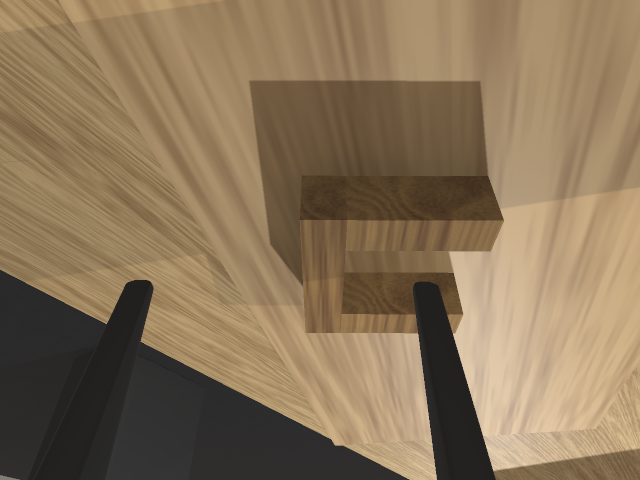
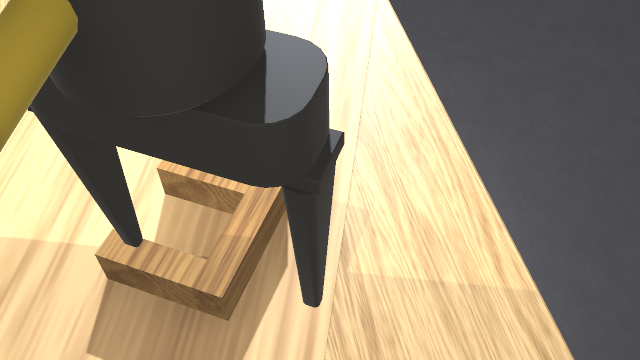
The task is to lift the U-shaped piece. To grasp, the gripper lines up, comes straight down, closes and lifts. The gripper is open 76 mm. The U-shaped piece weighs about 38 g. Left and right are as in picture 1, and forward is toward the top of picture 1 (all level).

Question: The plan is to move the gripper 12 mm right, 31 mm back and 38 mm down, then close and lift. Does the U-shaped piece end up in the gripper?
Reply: Yes

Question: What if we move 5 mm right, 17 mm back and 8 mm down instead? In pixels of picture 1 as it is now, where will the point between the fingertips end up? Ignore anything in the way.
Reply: [303, 296]

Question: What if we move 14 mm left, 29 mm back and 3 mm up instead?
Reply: [246, 342]

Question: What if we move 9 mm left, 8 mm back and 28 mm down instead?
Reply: [262, 233]

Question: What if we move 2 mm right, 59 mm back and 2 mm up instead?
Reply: [297, 378]

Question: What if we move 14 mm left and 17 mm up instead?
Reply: [227, 337]

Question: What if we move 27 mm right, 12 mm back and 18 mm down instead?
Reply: [368, 265]

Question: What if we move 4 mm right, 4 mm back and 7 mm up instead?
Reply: [296, 313]
